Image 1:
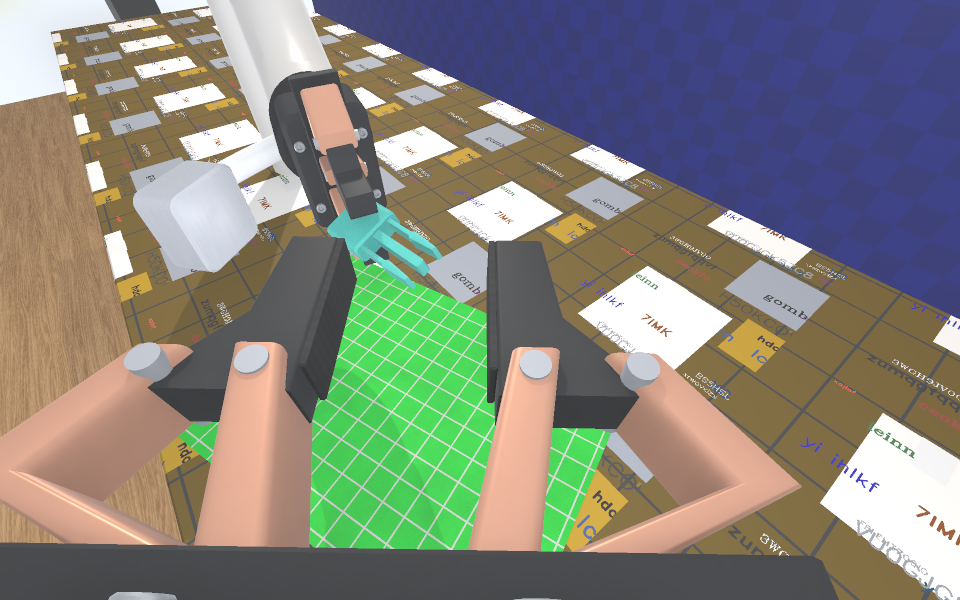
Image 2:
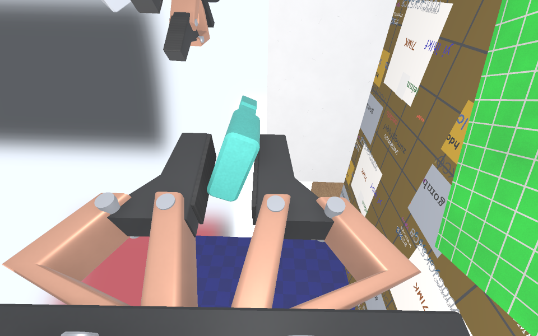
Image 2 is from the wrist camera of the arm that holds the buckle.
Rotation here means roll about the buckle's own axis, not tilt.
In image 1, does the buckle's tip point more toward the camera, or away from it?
toward
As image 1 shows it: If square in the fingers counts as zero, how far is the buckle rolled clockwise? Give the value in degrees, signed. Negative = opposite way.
-21
